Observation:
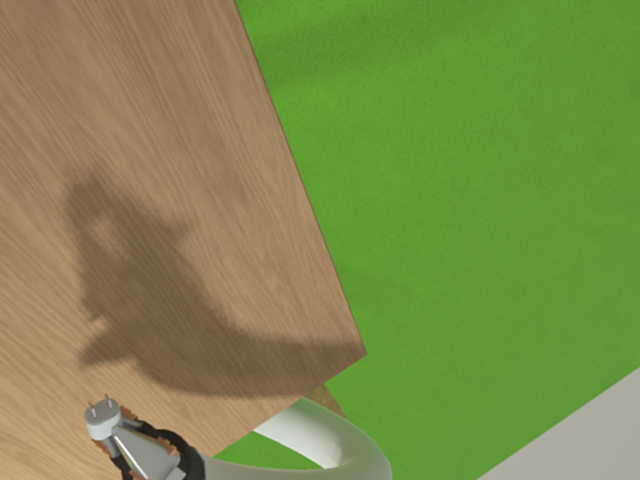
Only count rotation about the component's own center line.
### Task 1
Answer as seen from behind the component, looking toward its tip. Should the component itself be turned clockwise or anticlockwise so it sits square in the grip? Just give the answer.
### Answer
clockwise
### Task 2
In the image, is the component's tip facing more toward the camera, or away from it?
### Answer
toward
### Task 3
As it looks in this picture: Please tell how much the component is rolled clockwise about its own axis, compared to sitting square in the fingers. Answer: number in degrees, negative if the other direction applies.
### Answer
+16
